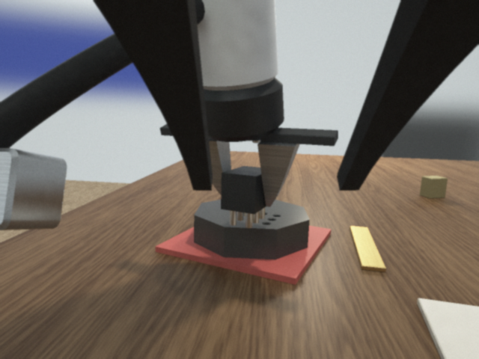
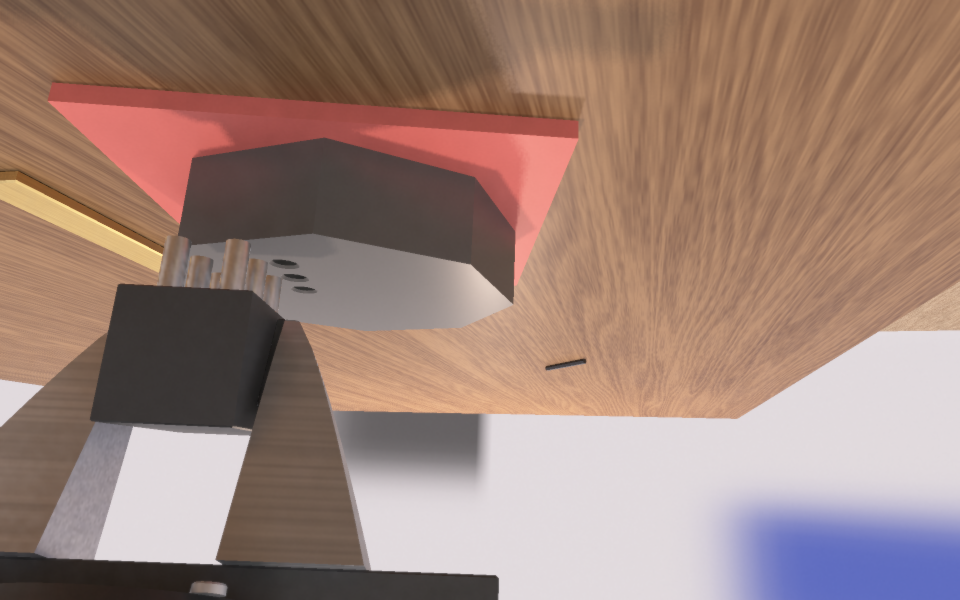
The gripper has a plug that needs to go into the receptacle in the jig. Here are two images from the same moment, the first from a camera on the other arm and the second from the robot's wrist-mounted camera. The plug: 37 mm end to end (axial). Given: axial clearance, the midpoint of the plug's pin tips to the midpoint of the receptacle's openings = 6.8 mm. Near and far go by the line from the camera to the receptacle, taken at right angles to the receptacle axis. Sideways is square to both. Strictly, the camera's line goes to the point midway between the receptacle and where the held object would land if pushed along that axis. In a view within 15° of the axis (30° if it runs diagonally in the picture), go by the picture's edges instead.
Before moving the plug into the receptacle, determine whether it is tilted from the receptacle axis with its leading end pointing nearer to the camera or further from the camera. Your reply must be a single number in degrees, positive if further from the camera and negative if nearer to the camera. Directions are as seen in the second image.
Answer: 0
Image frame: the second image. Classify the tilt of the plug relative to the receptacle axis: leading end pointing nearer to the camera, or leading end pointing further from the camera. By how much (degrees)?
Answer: 0 degrees
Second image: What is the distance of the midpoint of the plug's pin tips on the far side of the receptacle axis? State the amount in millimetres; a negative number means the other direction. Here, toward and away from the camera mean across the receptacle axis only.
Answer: -32.3
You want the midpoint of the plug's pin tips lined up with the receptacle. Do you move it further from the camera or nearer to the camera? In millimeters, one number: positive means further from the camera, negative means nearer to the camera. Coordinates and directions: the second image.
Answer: +32.3
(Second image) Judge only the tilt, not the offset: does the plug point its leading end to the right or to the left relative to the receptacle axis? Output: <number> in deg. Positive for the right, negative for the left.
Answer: 0
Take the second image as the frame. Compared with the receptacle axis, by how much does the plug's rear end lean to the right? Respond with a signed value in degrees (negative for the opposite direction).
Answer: 0
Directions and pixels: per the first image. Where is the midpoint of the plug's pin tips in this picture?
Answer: [247, 221]
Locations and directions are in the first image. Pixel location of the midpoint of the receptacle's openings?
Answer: [264, 218]
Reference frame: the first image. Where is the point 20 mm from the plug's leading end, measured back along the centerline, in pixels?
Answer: [248, 194]
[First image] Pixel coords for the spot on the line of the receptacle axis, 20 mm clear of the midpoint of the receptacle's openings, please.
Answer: [265, 194]
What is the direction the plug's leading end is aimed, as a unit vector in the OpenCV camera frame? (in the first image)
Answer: [-0.03, 0.98, 0.19]
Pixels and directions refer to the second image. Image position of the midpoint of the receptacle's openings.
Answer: [273, 276]
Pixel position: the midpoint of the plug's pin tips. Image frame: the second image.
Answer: [229, 260]
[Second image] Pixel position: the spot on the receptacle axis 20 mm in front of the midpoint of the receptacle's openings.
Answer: [263, 347]
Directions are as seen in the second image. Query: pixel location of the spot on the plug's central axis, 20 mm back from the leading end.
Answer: [215, 349]
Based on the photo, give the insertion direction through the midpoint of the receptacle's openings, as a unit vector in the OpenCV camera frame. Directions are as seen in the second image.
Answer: [0.04, -0.96, 0.27]
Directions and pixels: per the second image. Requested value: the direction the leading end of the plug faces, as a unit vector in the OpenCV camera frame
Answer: [0.04, -0.96, 0.27]
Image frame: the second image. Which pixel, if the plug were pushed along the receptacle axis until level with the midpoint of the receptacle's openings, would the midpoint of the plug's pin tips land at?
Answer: [234, 231]
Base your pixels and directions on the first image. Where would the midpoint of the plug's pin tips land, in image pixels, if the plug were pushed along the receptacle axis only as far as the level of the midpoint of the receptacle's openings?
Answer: [247, 230]
